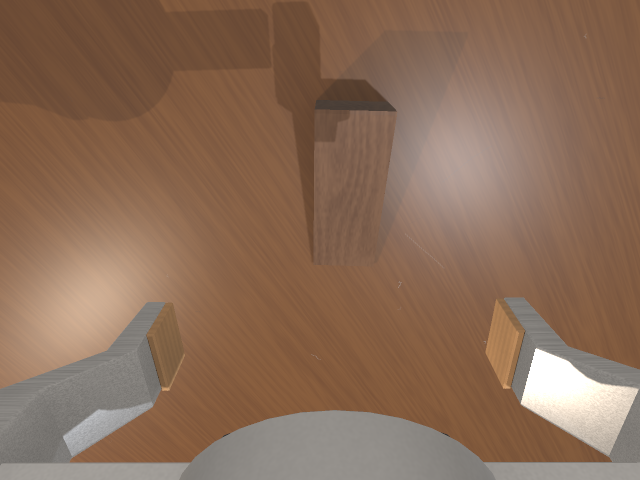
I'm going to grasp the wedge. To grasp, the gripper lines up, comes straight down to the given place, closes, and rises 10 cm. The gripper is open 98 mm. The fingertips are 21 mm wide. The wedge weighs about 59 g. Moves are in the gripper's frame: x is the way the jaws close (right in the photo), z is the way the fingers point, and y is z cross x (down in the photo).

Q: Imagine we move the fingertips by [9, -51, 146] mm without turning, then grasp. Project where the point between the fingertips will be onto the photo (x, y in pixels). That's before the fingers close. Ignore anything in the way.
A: [344, 96]

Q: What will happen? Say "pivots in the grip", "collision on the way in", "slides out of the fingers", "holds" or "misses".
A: holds

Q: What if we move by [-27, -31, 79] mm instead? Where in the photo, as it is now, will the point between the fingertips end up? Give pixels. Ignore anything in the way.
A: [272, 163]

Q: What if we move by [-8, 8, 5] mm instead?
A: [310, 337]

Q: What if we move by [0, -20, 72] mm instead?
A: [330, 190]

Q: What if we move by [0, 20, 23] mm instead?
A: [333, 329]
